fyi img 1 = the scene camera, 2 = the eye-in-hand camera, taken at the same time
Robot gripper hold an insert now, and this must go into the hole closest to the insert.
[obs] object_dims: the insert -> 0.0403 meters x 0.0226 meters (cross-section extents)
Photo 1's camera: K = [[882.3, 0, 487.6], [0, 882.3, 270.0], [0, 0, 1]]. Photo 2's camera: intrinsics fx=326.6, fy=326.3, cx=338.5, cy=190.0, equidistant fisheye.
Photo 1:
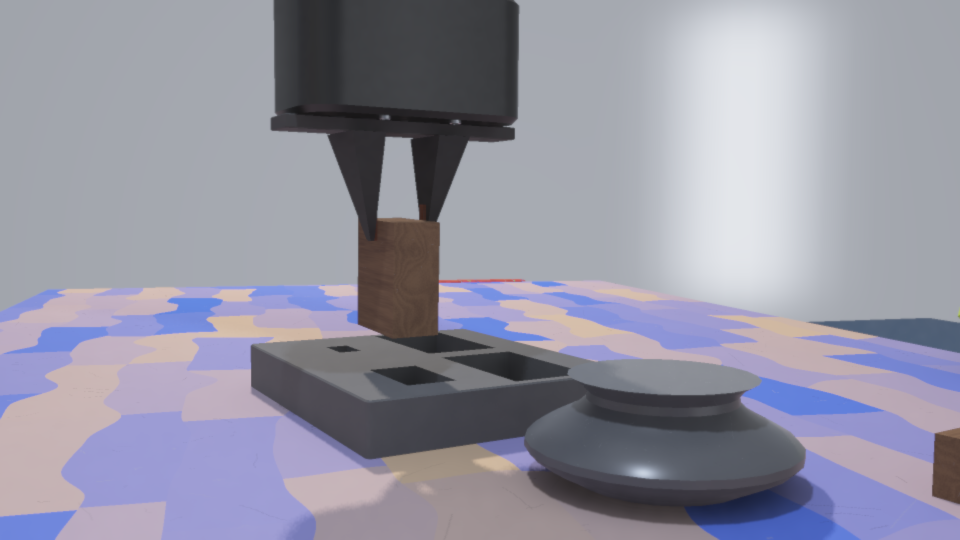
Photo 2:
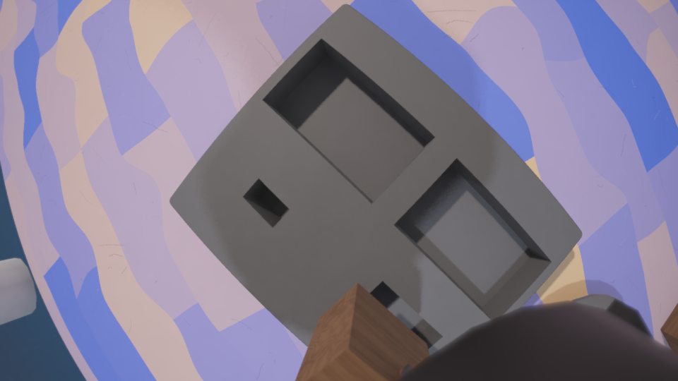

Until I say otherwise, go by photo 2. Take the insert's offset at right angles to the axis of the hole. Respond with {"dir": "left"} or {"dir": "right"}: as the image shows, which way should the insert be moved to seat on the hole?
{"dir": "right"}
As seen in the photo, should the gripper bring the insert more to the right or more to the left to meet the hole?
It should bring it more to the right.
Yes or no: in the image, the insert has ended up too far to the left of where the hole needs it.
Yes
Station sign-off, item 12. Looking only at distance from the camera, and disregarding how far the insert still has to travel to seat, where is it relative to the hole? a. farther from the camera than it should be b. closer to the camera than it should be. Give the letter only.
b
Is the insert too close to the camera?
Yes.
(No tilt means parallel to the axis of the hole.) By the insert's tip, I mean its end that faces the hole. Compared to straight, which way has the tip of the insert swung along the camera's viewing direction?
Toward the camera
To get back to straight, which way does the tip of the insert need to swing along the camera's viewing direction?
Away from the camera
